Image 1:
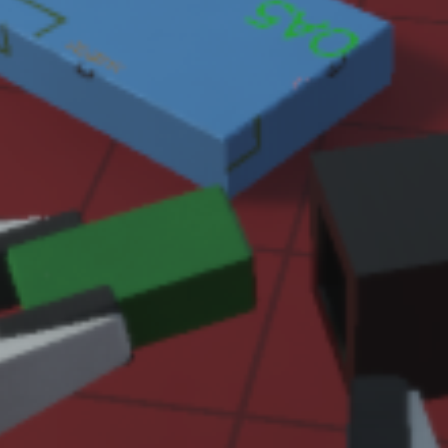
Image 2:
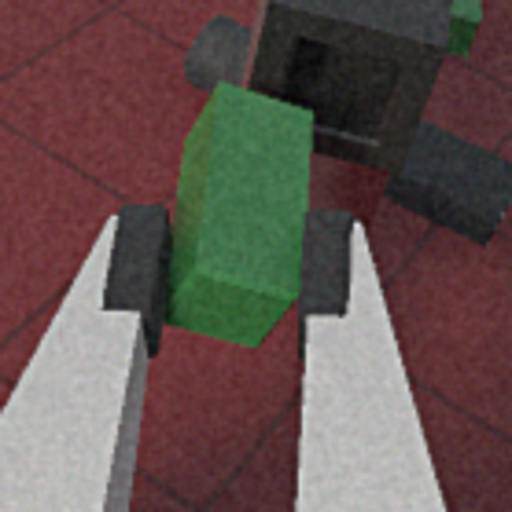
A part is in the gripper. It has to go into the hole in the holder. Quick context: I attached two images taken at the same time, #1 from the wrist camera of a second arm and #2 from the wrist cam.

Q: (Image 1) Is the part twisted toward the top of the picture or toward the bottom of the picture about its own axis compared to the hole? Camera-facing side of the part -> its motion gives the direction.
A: down
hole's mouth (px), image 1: (331, 283)
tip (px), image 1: (241, 246)
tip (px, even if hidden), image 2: (248, 122)
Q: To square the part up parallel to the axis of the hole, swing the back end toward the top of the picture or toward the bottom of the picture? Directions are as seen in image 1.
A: up
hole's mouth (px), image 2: (338, 92)
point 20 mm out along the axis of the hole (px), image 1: (169, 310)
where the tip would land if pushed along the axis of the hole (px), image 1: (312, 234)
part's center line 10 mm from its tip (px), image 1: (166, 270)
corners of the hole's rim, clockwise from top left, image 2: (297, 39), (402, 66), (376, 142), (276, 117)
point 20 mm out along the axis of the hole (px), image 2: (316, 199)
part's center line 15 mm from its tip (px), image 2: (238, 218)
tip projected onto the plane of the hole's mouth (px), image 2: (261, 76)
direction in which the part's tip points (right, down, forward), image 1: [0.93, -0.31, 0.19]
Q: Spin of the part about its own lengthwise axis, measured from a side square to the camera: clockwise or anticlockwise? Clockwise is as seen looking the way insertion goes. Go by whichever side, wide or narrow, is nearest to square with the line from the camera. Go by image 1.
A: anticlockwise
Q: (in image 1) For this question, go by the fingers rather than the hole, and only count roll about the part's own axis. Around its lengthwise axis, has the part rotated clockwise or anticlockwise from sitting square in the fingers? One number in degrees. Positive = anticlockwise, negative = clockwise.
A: -25
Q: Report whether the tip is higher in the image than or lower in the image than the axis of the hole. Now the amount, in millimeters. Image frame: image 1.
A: 6.4 mm higher
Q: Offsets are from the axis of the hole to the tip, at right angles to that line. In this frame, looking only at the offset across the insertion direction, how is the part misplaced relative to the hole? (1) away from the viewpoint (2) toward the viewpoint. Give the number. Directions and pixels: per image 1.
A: 1
